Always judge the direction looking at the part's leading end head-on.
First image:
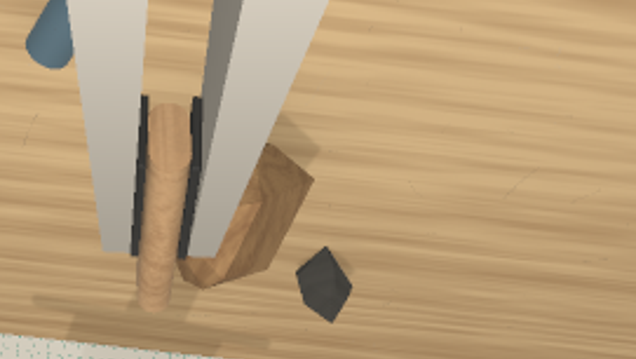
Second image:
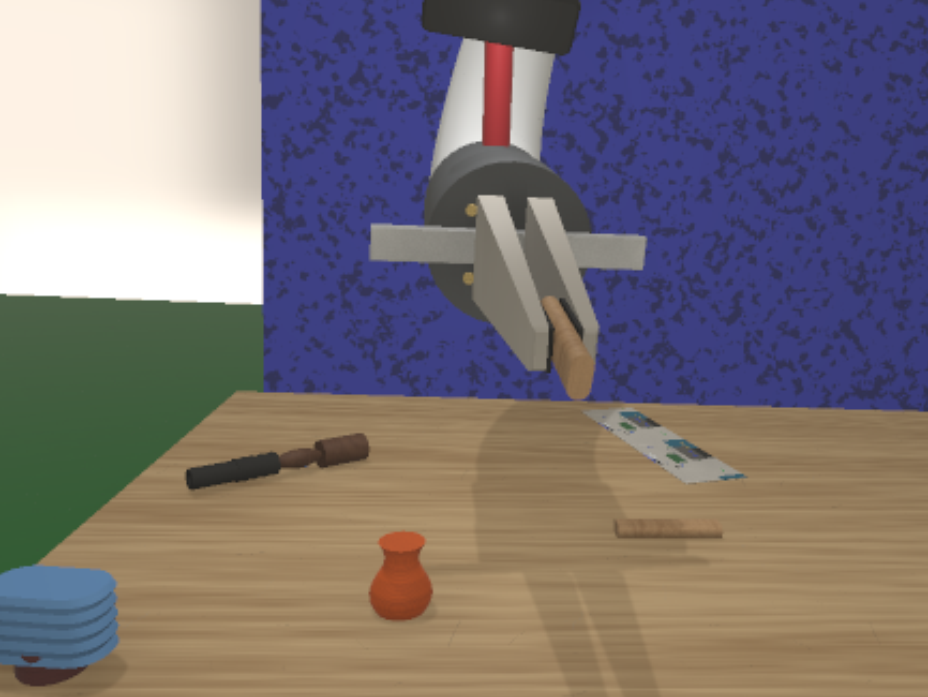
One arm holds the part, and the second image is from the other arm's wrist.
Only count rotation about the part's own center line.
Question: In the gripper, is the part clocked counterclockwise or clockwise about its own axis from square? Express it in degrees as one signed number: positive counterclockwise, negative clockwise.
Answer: -4
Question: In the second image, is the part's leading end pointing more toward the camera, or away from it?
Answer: Toward
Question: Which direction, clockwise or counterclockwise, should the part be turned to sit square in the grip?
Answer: Counterclockwise
